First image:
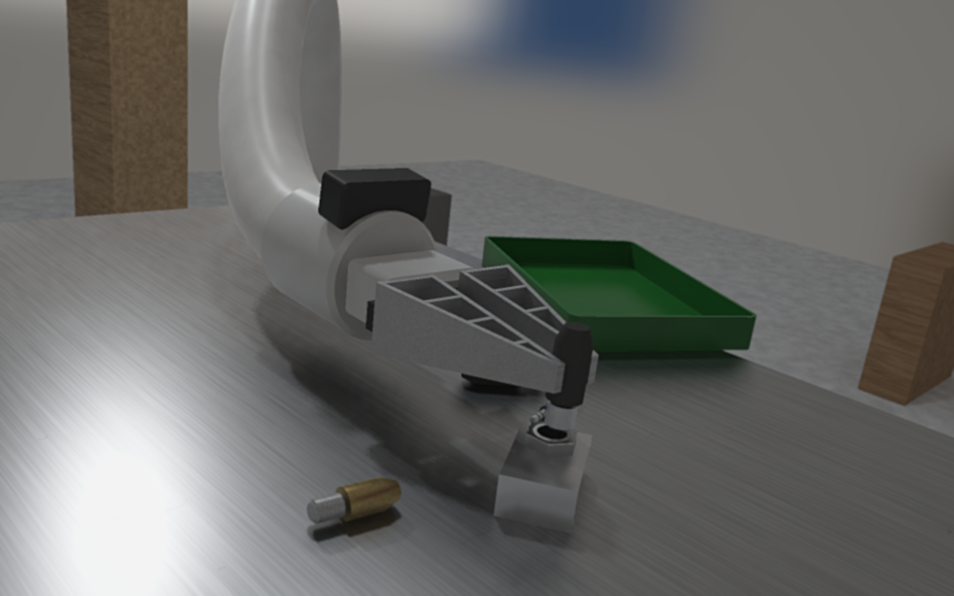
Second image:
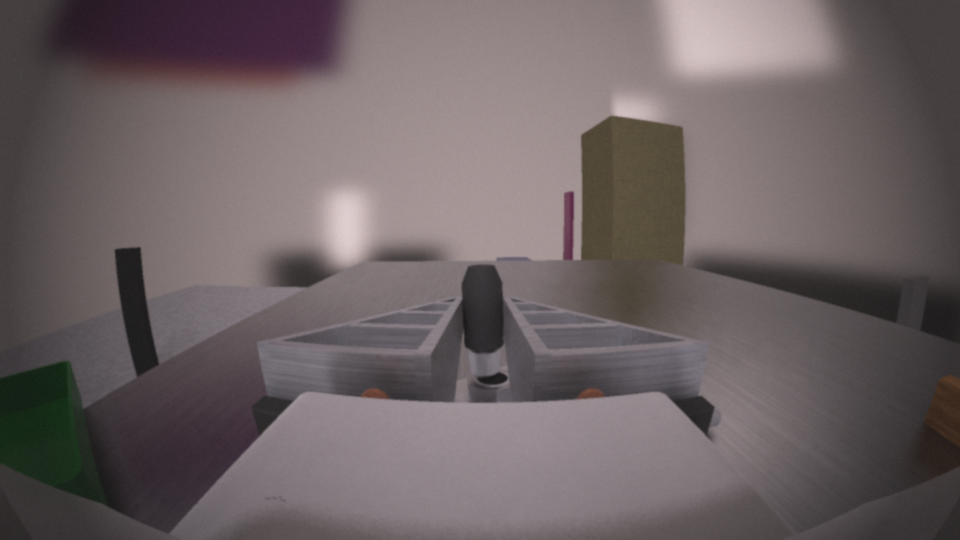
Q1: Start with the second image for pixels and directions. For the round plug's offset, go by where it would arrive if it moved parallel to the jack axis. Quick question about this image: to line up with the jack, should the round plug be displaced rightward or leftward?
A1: It should be displaced rightward.

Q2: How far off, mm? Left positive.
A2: 3.3 mm

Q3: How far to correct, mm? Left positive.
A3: -3.3 mm

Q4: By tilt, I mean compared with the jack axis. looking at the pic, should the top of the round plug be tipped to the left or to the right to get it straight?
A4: right

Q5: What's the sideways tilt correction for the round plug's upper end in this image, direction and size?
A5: Right, 2°
